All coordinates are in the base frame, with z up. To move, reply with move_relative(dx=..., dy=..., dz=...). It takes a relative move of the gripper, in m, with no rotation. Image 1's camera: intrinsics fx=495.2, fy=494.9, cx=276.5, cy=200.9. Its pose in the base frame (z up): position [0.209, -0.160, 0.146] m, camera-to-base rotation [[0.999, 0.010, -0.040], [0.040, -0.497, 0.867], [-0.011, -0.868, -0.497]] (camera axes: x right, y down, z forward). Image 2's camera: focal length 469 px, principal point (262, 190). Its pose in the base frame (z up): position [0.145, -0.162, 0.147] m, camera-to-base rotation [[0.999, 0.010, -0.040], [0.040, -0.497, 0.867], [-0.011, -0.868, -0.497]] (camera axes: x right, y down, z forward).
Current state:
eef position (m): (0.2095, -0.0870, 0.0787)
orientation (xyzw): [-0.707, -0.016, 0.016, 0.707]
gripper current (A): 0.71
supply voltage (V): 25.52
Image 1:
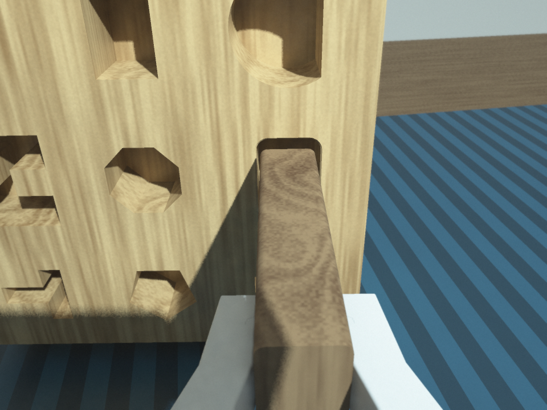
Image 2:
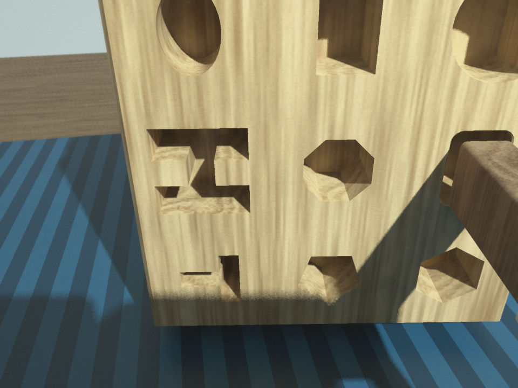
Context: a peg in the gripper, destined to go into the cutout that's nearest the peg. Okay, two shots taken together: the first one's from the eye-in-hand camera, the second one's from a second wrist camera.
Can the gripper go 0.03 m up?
move_relative(dx=0.0000, dy=0.0000, dz=0.0300)

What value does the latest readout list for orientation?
[-0.707, -0.016, 0.016, 0.707]

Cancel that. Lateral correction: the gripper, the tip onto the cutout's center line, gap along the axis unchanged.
move_relative(dx=0.0003, dy=0.0000, dz=-0.0002)
